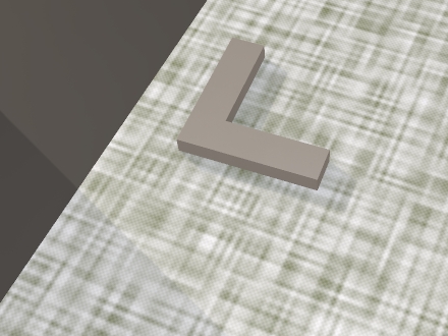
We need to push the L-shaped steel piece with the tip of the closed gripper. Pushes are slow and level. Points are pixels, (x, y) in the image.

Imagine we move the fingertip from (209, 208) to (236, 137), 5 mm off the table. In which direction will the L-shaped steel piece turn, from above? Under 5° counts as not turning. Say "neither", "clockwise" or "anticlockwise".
neither
